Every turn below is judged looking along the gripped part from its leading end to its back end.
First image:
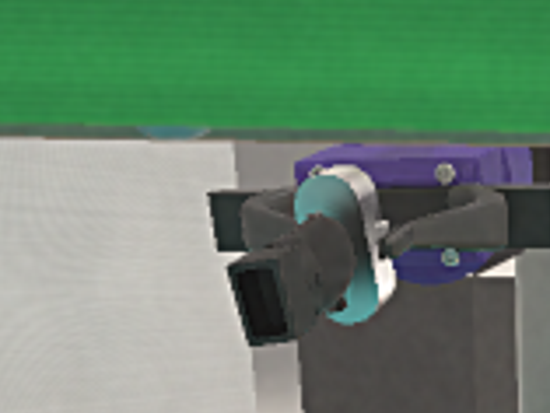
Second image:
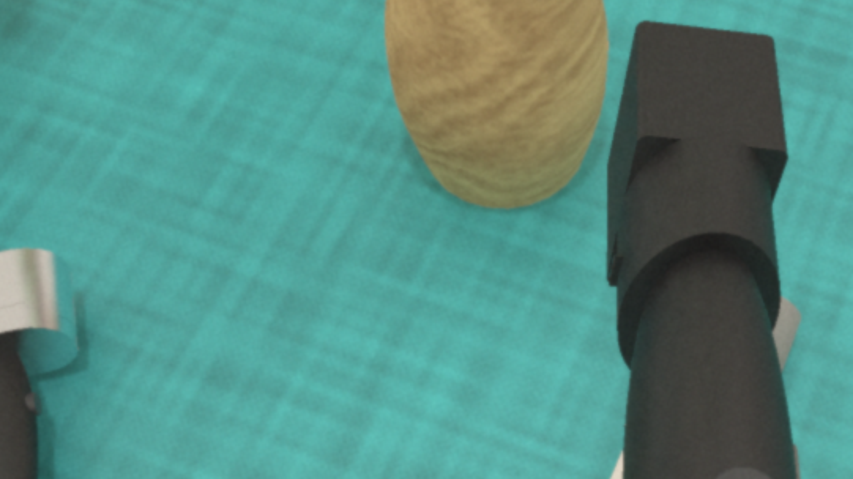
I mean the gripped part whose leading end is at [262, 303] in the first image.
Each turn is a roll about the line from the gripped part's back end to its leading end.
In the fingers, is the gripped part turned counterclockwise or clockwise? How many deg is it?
7 degrees counterclockwise
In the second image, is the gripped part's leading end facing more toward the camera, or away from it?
away
